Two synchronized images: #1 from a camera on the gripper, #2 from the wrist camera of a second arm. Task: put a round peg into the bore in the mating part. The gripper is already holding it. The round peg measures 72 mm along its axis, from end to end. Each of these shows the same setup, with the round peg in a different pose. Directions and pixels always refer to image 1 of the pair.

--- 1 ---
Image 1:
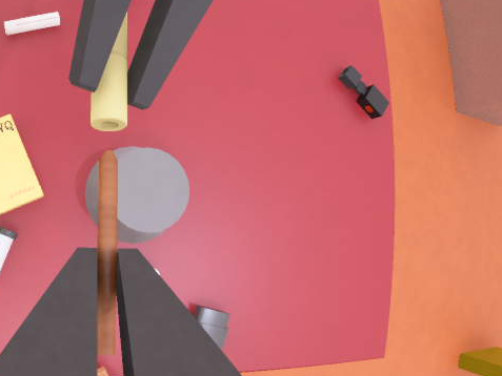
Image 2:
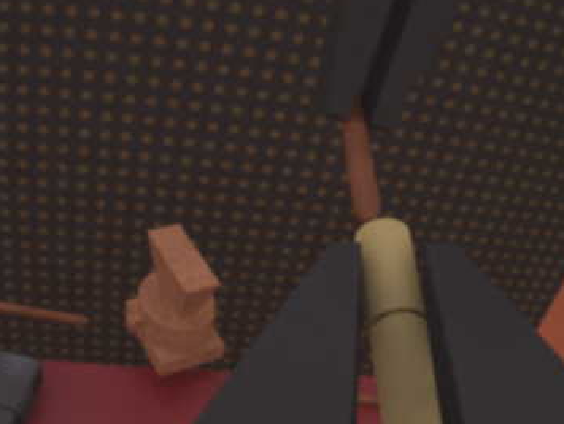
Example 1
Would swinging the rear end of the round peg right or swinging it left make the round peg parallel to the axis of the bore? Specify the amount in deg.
0.1° left
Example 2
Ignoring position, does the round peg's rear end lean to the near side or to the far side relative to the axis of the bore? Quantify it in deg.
0.3° to the near side
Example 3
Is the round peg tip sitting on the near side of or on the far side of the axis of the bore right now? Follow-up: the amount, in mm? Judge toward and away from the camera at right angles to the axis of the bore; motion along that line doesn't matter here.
4.5 mm to the far side
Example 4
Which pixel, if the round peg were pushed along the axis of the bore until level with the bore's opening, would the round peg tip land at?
(109, 129)

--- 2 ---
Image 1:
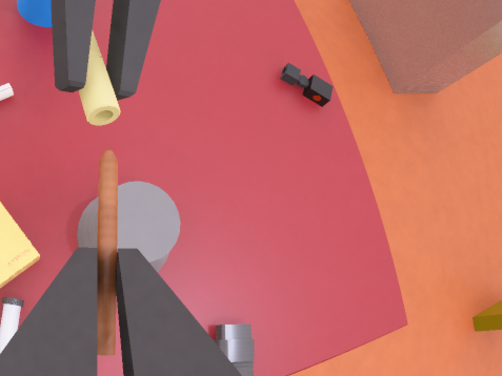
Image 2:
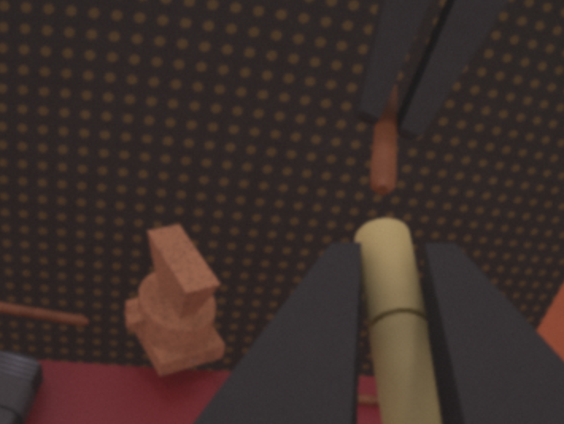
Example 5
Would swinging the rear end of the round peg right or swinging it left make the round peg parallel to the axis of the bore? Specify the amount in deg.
16.5° right
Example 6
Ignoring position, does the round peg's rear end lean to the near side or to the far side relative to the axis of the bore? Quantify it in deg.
8.6° to the far side
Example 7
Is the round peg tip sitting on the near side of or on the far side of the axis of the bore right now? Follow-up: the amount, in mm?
0.9 mm to the near side
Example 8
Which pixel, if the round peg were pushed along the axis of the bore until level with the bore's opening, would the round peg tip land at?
(98, 116)

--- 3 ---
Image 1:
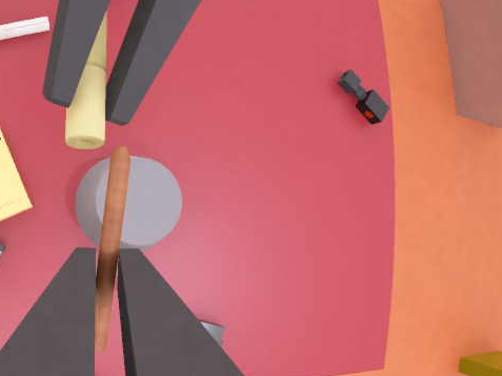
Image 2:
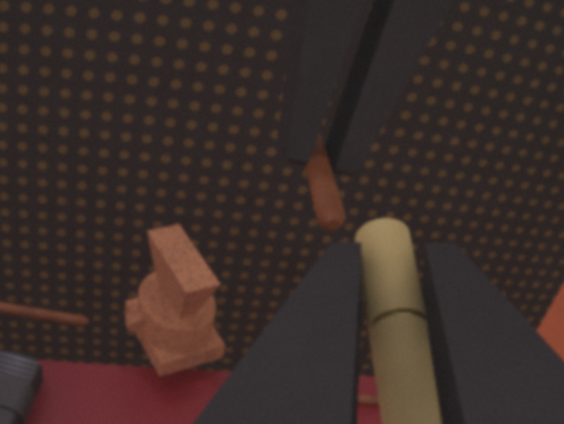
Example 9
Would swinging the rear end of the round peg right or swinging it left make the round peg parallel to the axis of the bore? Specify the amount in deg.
5.9° right
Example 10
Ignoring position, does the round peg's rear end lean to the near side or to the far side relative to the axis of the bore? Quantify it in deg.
19.6° to the far side
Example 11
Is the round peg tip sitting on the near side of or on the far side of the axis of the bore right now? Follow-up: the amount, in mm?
0.7 mm to the far side
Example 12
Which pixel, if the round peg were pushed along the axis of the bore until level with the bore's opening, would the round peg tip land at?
(122, 144)

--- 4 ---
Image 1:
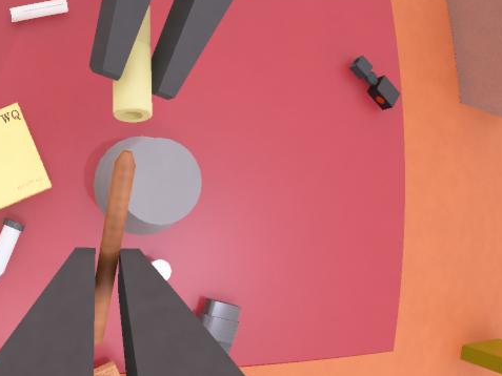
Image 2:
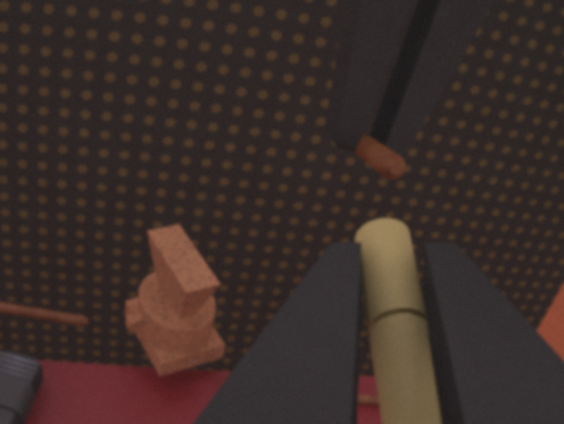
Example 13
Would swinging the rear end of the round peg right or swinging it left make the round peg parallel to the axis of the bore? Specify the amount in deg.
9.4° right
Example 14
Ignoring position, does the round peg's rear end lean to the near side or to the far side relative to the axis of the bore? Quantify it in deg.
31.4° to the far side
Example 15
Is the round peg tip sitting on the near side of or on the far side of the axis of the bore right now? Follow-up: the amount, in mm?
8.5 mm to the near side
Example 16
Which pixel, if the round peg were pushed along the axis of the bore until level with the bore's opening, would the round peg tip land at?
(127, 105)

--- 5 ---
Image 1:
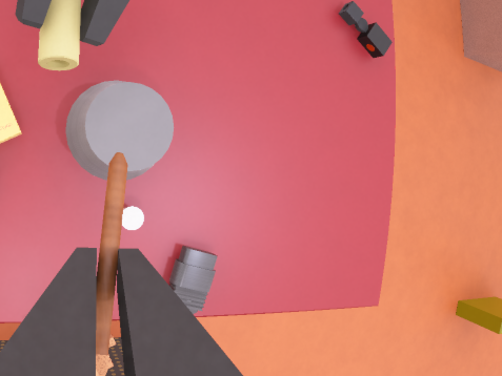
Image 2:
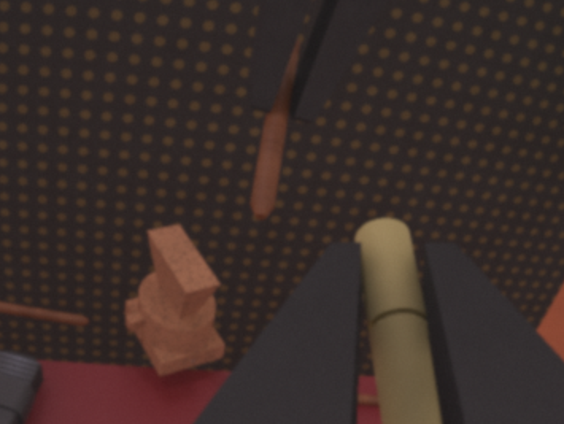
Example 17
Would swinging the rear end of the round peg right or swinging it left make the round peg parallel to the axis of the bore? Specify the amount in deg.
5.4° right
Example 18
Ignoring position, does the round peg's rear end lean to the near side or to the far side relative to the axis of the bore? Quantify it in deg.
11.6° to the near side
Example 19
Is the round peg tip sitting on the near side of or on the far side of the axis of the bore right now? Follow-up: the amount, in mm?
26.4 mm to the far side
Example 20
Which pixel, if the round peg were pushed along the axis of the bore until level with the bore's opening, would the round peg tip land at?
(120, 90)

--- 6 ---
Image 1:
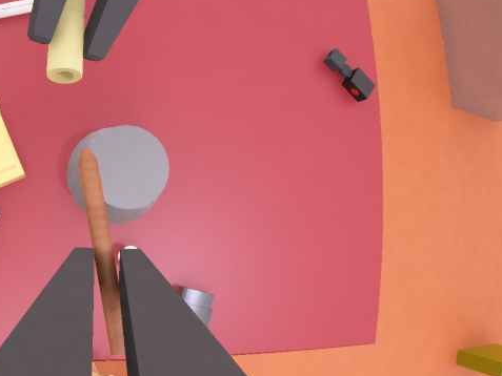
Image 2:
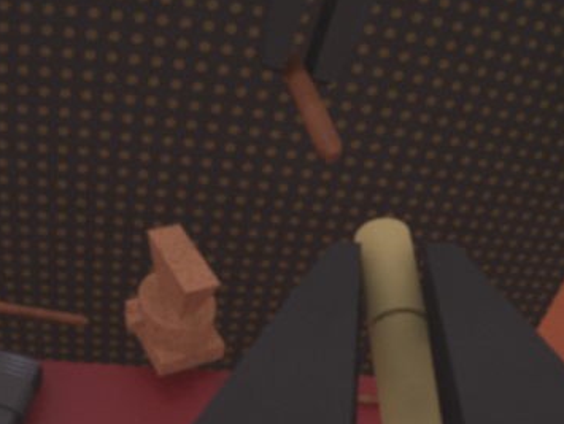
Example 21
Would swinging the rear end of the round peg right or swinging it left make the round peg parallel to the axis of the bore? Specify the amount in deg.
11.1° left
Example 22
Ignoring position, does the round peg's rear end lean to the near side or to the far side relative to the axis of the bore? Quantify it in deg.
4.5° to the far side
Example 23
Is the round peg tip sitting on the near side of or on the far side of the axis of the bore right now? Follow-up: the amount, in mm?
2.4 mm to the far side
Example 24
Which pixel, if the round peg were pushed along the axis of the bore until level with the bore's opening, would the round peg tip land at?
(87, 79)
